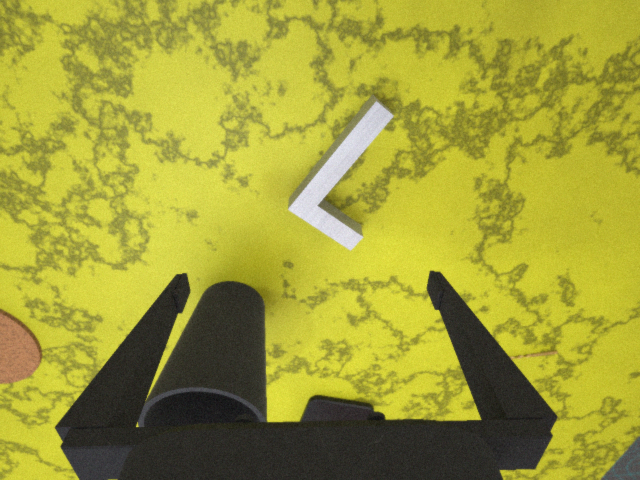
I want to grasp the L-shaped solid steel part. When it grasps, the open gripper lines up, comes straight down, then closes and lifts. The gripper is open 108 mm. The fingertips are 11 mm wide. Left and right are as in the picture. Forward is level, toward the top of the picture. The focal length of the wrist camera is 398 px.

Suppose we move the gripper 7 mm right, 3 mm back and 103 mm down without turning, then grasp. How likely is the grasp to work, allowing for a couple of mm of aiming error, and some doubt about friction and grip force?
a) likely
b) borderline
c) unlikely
b

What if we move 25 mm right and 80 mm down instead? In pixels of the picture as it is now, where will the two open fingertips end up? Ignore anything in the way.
(261, 202) and (434, 201)

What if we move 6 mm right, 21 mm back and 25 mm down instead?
(218, 284) and (420, 282)
